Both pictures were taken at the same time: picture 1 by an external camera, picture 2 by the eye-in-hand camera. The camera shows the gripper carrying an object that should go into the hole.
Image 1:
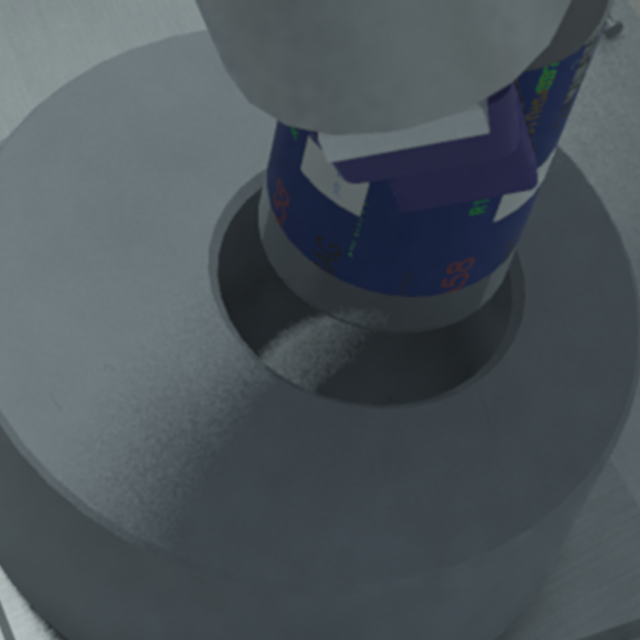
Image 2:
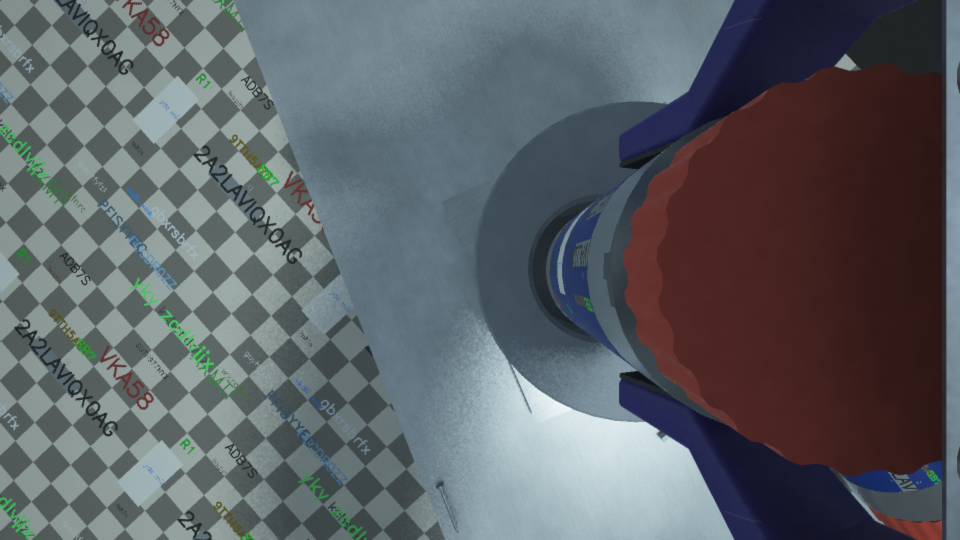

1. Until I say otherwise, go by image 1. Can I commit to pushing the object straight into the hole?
Yes. It's lined up and straight, so guide it straight in.
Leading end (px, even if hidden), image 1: [383, 233]
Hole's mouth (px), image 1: [366, 273]
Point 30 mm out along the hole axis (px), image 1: [395, 176]
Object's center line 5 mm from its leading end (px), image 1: [388, 217]
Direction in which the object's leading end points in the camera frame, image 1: [-0.06, 0.54, 0.84]
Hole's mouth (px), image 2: [603, 268]
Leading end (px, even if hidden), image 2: [608, 270]
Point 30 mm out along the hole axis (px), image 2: [627, 268]
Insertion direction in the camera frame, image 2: [0.05, 0.00, 1.00]
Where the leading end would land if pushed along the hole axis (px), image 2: [600, 270]
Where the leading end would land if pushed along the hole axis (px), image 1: [372, 270]
